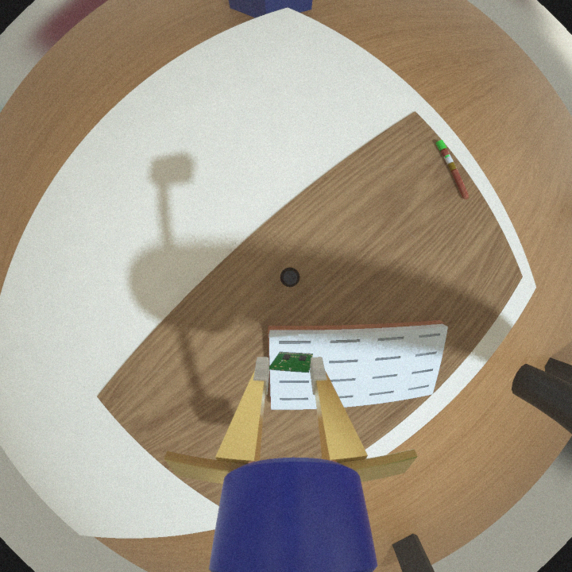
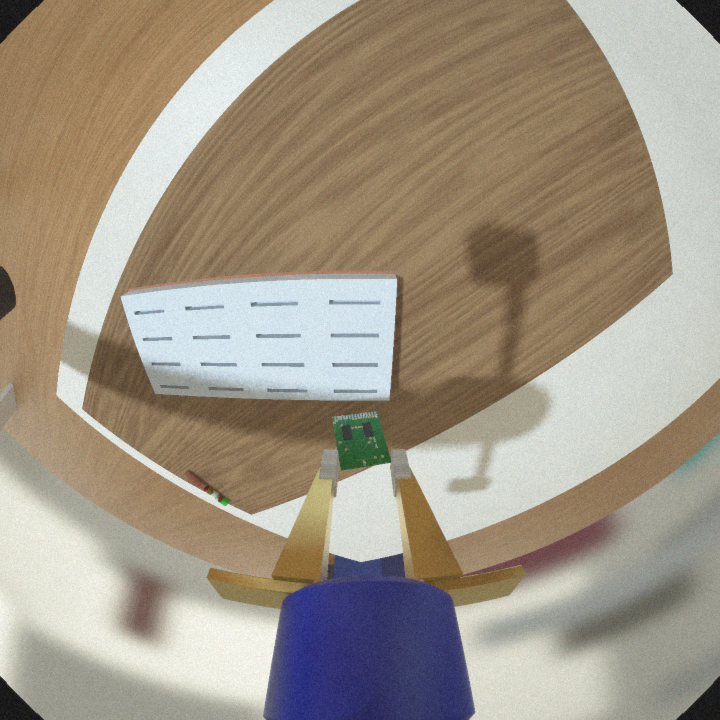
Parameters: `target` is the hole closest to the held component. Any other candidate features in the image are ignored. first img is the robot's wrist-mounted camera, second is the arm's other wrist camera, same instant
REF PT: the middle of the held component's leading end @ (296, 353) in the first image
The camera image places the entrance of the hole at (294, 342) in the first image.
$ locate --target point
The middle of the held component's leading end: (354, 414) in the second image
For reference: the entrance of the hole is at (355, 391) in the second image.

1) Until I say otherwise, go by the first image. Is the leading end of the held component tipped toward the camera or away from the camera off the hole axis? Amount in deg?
7° away
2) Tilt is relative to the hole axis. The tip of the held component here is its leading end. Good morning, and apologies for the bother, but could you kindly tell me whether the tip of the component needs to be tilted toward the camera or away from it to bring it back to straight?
Toward
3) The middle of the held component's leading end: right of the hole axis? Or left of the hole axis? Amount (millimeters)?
0.2 mm right
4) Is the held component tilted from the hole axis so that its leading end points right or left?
Right
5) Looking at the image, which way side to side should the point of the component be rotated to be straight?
Left
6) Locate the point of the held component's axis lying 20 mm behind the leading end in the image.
(293, 360)
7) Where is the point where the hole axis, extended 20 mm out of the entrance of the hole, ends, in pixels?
(295, 350)
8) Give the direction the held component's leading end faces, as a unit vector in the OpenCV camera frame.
[0.18, -0.04, 0.98]
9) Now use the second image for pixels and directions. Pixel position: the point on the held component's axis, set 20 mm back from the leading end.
(359, 437)
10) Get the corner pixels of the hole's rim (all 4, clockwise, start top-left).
(333, 389), (377, 389), (376, 393), (334, 392)
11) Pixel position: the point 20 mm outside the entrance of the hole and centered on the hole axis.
(355, 408)
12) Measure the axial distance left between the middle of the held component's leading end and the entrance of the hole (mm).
26.8
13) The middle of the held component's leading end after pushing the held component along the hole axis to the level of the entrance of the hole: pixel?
(355, 391)
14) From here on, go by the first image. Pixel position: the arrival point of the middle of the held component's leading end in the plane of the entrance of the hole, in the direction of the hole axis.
(295, 342)
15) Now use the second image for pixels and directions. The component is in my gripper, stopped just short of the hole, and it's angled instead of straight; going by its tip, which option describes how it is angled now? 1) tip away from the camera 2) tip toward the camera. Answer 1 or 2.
2
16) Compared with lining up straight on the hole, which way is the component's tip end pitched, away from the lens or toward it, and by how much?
Toward the lens, 6°
